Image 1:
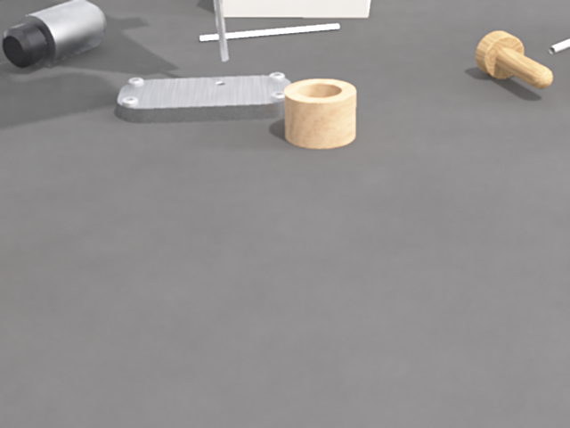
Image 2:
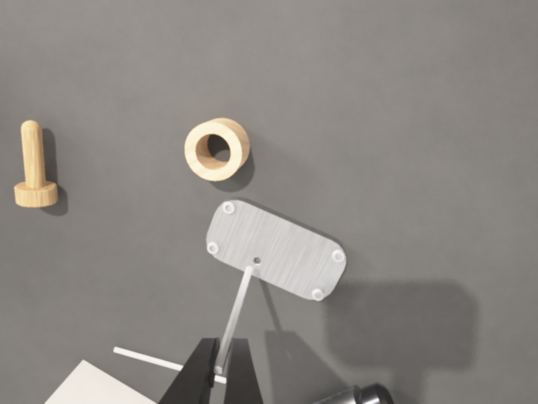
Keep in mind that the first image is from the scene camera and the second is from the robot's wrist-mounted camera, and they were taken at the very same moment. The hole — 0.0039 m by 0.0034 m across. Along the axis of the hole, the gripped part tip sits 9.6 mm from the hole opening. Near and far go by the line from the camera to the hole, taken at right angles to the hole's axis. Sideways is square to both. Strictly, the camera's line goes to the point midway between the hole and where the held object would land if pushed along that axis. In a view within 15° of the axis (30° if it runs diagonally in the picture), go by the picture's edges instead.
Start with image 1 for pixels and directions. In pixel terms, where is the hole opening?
(221, 83)
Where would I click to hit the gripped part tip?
(224, 60)
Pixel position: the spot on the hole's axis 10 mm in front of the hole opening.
(219, 59)
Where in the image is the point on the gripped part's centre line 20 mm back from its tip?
(219, 10)
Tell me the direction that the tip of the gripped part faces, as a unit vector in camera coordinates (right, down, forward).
[0.08, 0.88, 0.47]
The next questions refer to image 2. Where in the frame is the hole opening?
(256, 261)
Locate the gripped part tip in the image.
(249, 268)
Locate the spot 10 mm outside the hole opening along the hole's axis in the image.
(253, 270)
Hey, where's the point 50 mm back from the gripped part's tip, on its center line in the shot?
(229, 333)
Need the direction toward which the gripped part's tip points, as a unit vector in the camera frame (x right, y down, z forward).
[0.09, -0.30, 0.95]
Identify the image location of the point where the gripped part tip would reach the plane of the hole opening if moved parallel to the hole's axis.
(253, 259)
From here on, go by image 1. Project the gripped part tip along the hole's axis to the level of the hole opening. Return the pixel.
(225, 83)
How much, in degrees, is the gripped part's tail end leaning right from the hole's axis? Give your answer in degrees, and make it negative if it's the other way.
-3
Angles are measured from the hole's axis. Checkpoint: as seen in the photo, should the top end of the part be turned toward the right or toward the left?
right
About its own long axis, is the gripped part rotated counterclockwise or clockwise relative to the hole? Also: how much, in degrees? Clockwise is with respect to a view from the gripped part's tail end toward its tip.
Hard to tell from this view: probably between 12° clockwise and 28° counterclockwise. A closer look or another angle would help.
